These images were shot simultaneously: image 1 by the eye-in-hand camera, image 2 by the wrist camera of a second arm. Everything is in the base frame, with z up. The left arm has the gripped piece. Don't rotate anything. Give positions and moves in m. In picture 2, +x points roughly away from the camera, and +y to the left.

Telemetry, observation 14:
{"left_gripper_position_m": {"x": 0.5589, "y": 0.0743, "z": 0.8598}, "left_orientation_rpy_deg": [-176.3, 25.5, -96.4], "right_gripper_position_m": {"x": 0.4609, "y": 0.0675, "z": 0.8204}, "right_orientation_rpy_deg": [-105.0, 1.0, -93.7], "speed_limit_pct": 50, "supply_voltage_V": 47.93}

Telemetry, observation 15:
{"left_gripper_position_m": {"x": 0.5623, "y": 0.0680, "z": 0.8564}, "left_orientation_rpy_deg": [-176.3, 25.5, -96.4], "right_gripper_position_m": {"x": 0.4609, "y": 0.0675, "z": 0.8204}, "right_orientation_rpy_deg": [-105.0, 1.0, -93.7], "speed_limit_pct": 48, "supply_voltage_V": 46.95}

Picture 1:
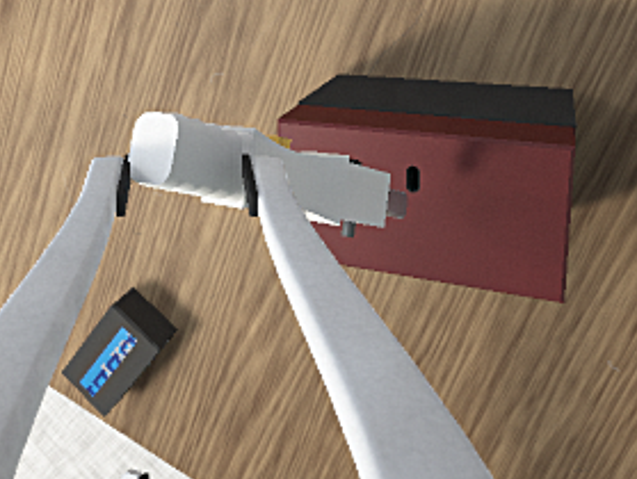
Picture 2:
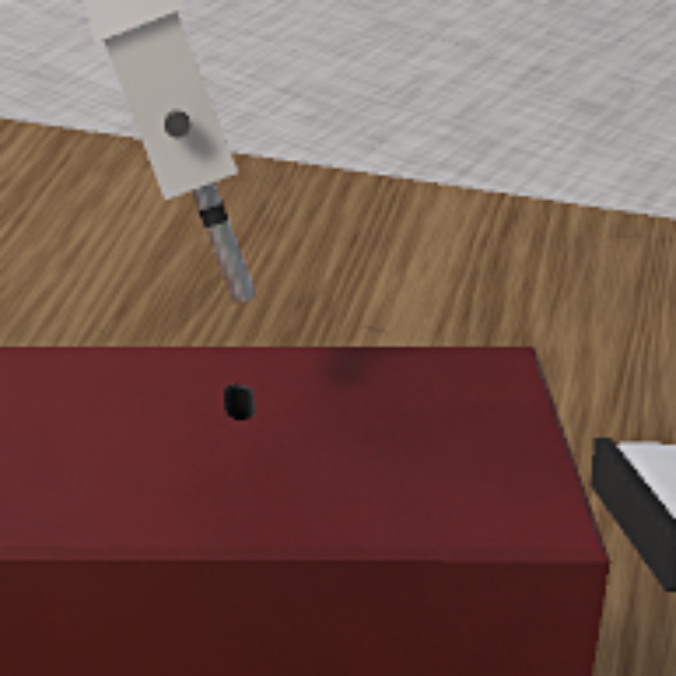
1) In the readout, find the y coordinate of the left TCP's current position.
0.0680 m
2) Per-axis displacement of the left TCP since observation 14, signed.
{"x": 0.0034, "y": -0.0063, "z": -0.0034}
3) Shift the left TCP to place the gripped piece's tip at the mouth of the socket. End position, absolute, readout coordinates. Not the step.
{"x": 0.5641, "y": 0.0679, "z": 0.8399}
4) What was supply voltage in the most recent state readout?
46.95 V
